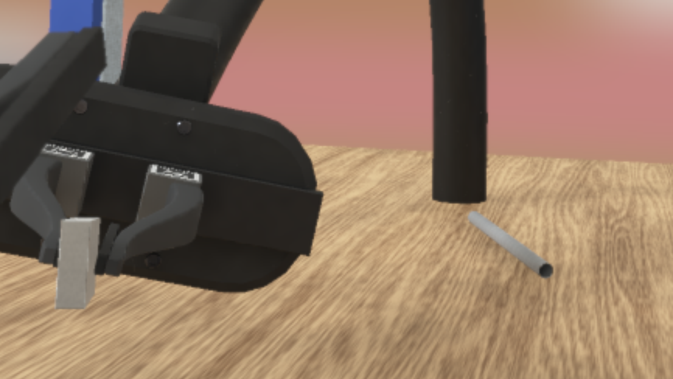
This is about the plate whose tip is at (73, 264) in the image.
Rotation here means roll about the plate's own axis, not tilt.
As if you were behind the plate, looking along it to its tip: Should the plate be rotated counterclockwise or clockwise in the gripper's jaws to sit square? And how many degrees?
counterclockwise, 9.6°
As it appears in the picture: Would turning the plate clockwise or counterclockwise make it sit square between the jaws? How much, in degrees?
clockwise, 9.6°
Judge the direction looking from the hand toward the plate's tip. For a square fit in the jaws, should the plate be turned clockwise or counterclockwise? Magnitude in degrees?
counterclockwise, 9.6°
